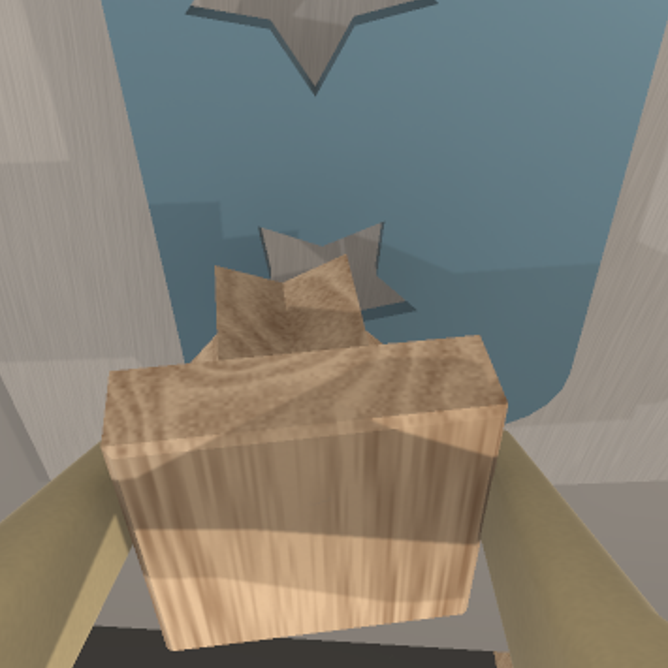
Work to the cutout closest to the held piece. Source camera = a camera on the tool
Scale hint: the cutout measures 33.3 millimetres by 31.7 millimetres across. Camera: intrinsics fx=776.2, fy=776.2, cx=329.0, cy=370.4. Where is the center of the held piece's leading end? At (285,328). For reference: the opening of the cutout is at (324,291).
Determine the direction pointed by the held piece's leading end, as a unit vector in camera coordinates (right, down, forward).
[-0.13, -0.68, 0.72]
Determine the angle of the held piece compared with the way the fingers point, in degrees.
27
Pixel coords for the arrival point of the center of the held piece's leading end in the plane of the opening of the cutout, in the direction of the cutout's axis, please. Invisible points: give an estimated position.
(286,291)
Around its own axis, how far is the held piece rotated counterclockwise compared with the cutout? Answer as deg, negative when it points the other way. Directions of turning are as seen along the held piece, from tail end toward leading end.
-1
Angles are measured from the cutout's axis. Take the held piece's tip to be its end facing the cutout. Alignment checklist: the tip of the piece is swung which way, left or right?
left
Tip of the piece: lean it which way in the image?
Right
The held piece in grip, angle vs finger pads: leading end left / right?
left
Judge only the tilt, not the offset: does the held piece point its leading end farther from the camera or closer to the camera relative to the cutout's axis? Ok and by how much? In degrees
2° farther
